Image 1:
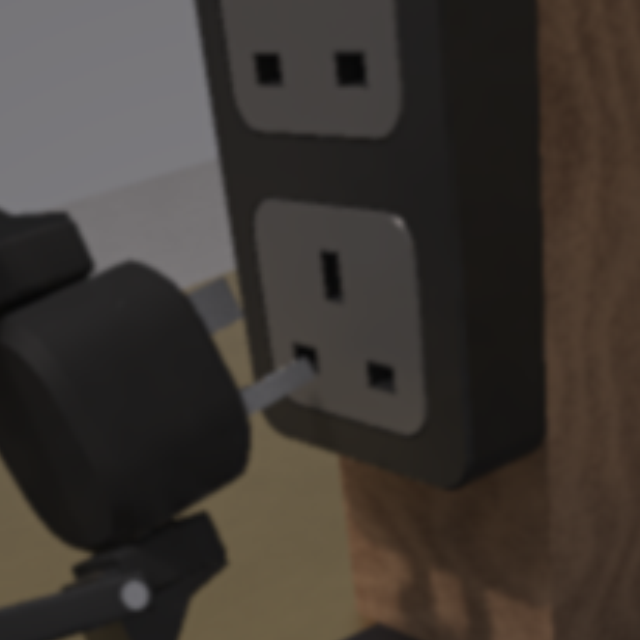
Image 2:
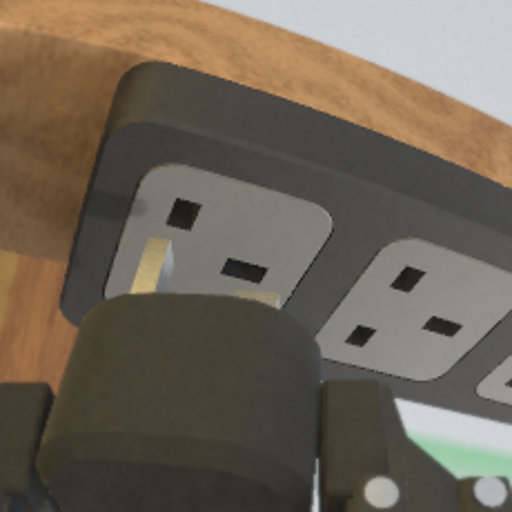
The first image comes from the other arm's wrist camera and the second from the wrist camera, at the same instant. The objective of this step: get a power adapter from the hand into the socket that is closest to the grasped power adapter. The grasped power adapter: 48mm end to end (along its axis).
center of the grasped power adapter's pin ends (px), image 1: (250, 336)
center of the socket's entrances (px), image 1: (336, 317)
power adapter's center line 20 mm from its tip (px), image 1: (165, 382)
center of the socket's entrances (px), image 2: (211, 262)
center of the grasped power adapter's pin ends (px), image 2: (218, 294)
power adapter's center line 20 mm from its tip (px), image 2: (201, 378)
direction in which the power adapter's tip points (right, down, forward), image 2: [0.08, -0.83, 0.55]
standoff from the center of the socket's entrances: 15 mm
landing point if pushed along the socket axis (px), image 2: (220, 239)
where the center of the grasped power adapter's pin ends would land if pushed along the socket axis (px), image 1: (312, 314)

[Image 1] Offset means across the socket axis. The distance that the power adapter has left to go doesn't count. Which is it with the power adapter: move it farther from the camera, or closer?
Move it closer to the camera, 7 mm.

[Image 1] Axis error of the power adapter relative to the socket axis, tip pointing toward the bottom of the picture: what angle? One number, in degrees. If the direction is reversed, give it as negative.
-7.2

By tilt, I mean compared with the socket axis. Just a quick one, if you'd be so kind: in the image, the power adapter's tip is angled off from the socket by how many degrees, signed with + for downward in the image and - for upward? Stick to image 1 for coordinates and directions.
-7.2°

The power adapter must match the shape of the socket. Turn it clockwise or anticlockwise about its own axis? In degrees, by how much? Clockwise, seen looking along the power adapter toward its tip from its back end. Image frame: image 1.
23.9° clockwise

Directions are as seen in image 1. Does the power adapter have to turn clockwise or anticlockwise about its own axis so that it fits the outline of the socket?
clockwise

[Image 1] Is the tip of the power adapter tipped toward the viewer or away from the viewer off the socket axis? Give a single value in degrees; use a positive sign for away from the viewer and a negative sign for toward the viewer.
-1.9

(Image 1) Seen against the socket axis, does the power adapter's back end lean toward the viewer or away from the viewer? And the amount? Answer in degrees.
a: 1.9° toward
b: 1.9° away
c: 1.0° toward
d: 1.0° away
b

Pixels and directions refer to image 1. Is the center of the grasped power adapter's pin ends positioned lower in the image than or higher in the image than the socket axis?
higher

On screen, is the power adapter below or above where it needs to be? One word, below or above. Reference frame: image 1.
above

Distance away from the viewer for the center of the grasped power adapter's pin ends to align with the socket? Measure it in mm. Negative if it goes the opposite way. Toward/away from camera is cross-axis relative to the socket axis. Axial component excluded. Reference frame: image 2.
+7

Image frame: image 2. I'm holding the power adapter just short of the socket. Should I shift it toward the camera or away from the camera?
I should shift it away from the camera.
